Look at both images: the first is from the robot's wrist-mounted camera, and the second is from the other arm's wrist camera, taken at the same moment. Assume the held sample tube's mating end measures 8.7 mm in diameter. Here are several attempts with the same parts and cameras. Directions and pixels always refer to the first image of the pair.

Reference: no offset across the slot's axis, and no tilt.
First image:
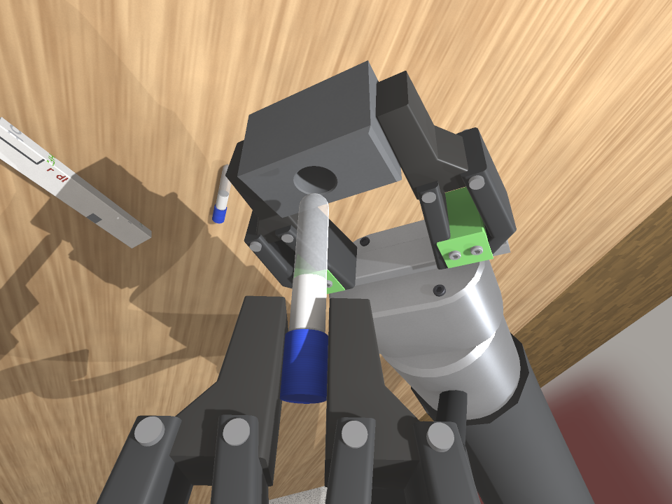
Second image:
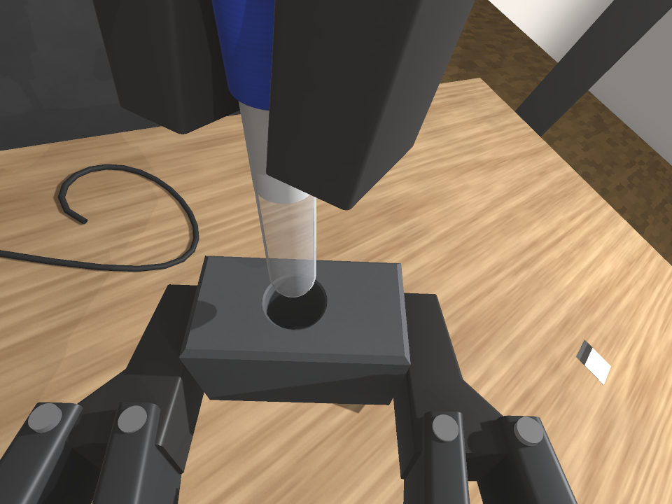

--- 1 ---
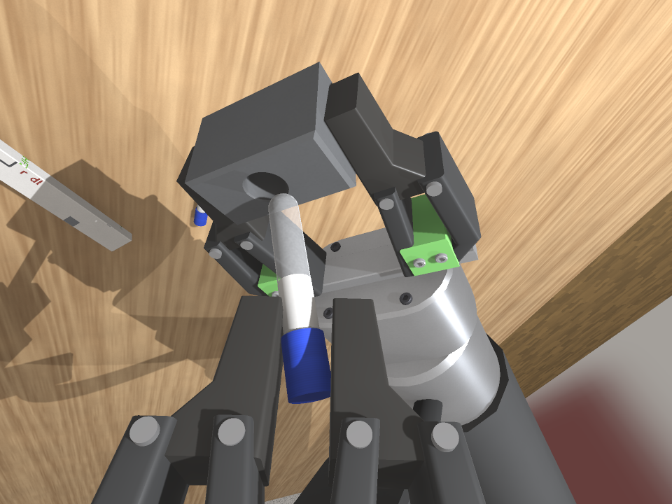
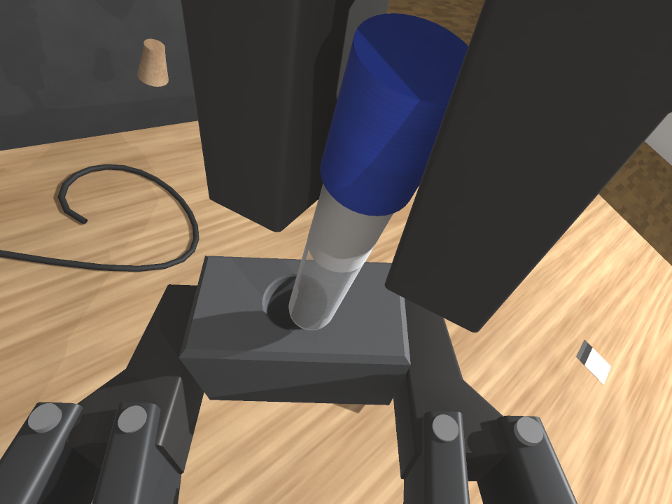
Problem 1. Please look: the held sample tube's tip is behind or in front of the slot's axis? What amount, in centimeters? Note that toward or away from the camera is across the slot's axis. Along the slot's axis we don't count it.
0.11 cm behind
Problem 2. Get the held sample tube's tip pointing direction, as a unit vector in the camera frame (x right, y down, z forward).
[-0.18, -0.85, 0.49]

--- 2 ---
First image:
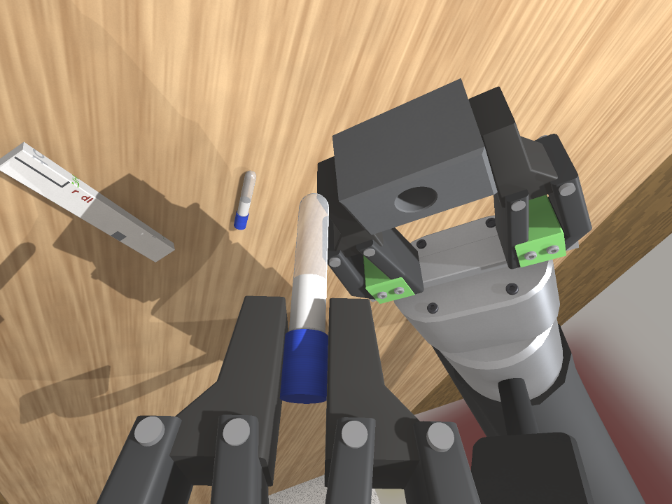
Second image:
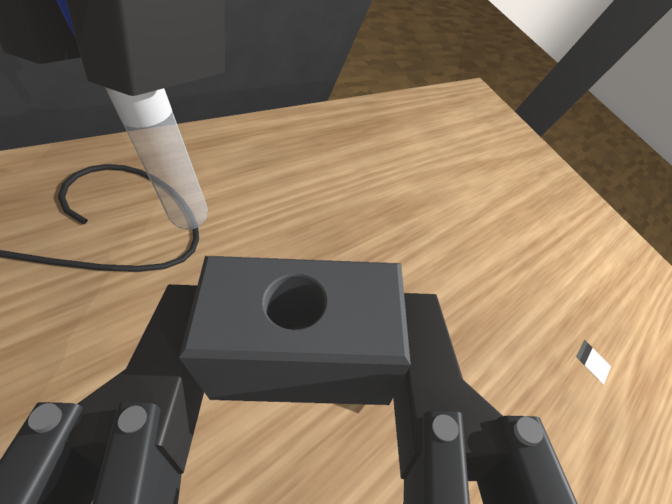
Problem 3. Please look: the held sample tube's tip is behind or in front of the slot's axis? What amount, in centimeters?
1.00 cm in front
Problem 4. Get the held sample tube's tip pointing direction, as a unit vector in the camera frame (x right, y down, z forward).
[0.02, -0.86, 0.52]
